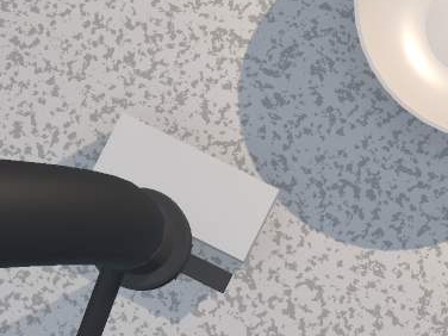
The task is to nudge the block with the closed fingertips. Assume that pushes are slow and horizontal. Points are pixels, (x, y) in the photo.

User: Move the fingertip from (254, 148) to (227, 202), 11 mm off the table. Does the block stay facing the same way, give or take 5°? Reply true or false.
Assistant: false
